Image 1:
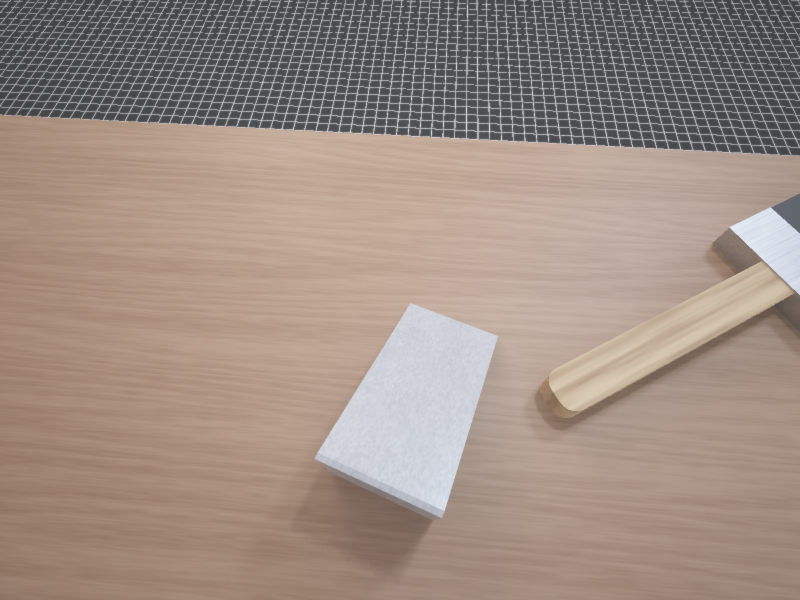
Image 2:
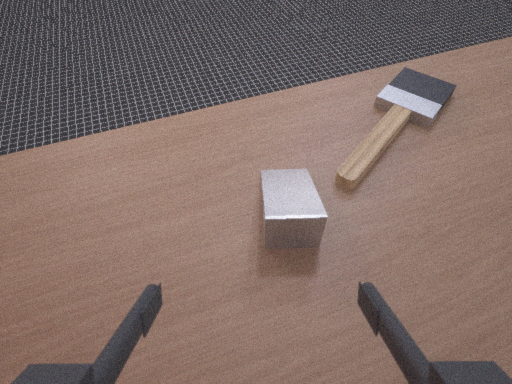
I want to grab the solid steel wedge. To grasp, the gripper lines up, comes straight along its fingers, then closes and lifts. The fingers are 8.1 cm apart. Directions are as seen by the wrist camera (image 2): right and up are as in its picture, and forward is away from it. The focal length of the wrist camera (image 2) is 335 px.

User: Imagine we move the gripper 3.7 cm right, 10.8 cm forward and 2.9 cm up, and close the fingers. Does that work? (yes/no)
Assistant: yes

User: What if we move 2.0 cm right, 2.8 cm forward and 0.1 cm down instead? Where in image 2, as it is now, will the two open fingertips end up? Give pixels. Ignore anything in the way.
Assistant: (218, 277) and (381, 276)
